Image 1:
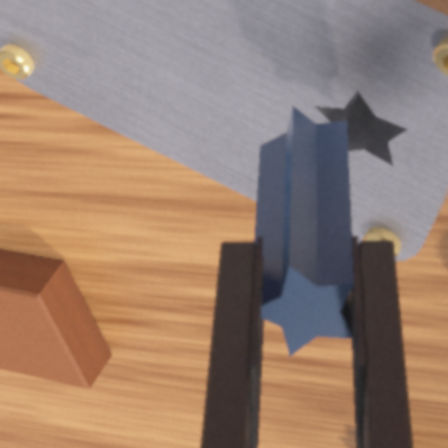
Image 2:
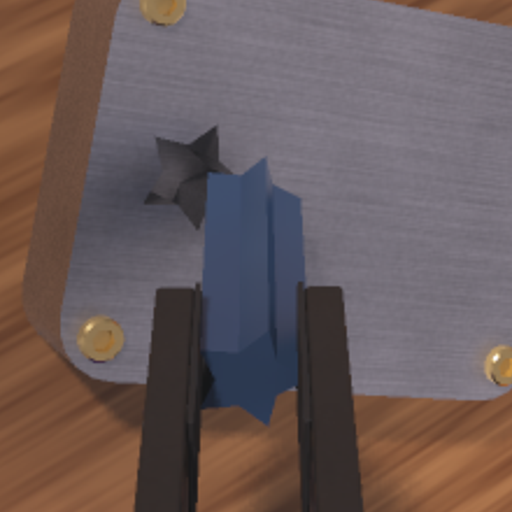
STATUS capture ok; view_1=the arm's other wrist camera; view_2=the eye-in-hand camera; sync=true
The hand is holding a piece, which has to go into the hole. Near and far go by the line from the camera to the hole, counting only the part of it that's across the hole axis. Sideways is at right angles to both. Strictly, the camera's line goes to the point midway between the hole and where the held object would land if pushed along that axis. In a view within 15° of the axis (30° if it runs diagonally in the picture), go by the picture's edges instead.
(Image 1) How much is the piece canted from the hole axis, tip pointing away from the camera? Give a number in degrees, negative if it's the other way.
26.6
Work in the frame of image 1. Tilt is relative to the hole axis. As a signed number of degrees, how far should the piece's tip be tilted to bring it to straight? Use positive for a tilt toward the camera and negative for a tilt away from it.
+26.6°
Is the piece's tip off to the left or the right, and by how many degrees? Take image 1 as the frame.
The left, 15.6°
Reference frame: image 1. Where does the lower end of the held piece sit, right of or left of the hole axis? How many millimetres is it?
Left, 5 mm
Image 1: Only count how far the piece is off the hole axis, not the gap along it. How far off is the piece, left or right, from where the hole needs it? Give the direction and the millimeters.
5 mm left
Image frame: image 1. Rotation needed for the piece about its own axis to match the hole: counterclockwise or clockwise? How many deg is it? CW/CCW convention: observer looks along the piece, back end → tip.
Clockwise, 15.5 degrees
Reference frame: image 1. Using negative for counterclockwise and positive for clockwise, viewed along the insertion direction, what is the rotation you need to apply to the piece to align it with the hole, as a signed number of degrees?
+15.5°
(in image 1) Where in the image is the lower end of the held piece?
(307, 145)
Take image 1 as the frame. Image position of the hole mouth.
(361, 129)
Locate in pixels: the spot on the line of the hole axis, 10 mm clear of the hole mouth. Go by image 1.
(331, 180)
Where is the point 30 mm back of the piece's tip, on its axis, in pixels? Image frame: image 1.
(307, 276)
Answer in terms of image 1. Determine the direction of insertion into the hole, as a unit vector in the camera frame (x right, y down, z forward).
[0.38, -0.62, 0.69]
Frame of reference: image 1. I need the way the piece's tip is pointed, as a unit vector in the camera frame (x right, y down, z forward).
[-0.06, -0.42, 0.91]
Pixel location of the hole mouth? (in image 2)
(191, 175)
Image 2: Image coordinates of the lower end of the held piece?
(249, 198)
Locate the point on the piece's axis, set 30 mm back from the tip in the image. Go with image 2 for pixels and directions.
(249, 340)
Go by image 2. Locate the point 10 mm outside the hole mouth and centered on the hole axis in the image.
(223, 190)
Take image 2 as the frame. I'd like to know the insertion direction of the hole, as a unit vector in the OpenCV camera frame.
[-0.48, -0.10, 0.87]
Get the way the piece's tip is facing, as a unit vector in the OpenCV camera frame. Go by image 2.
[-0.06, -0.42, 0.91]
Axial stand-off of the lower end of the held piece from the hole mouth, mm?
7 mm
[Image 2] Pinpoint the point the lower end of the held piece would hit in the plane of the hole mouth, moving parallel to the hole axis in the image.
(225, 187)
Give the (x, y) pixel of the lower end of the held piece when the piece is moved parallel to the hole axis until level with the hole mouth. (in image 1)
(330, 108)
